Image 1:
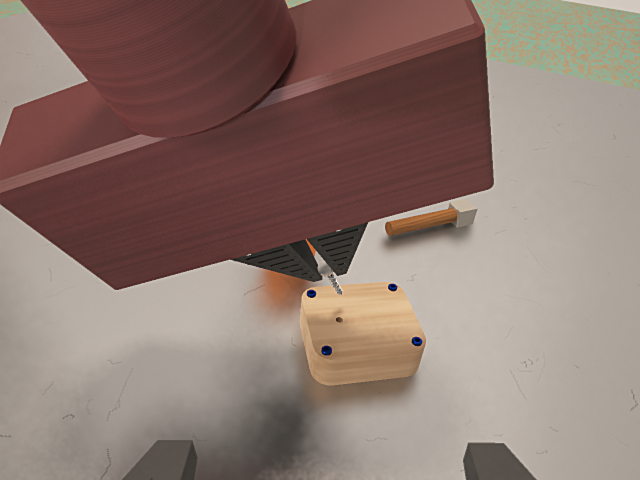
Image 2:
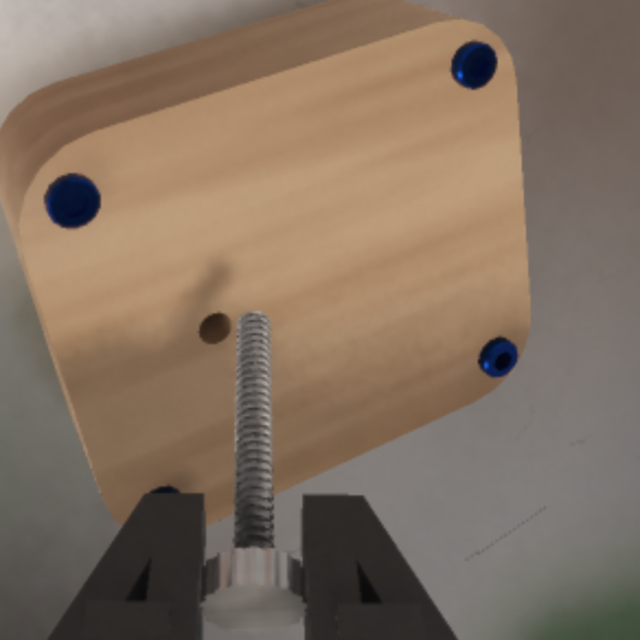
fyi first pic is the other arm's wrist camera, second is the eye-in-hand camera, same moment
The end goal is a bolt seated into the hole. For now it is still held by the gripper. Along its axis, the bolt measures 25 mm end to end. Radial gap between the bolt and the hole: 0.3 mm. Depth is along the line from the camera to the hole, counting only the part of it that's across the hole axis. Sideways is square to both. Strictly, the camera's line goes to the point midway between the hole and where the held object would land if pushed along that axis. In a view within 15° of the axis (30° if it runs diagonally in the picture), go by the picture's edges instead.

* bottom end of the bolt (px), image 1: (340, 292)
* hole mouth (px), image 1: (339, 319)
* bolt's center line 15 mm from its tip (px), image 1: (331, 277)
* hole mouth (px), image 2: (215, 328)
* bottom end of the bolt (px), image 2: (253, 320)
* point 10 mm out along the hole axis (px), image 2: (253, 381)
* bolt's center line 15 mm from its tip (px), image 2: (253, 474)
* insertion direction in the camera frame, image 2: [-0.38, -0.31, 0.87]
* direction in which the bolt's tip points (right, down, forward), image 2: [0.02, -0.62, 0.79]
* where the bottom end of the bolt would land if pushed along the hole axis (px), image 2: (209, 266)
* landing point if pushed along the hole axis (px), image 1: (337, 309)
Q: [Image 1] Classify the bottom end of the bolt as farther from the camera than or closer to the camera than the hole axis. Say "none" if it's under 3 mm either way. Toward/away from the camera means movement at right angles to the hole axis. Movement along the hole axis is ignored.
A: farther
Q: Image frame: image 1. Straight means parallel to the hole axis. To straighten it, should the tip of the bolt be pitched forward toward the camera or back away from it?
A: The tip should be pitched forward toward the camera.
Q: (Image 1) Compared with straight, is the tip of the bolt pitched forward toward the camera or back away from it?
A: The tip is pitched back away from the camera.
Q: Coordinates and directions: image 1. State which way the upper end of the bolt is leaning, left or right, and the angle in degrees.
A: Left, 19.0 degrees
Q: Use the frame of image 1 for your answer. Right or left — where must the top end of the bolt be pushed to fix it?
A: It must be pushed to the right.
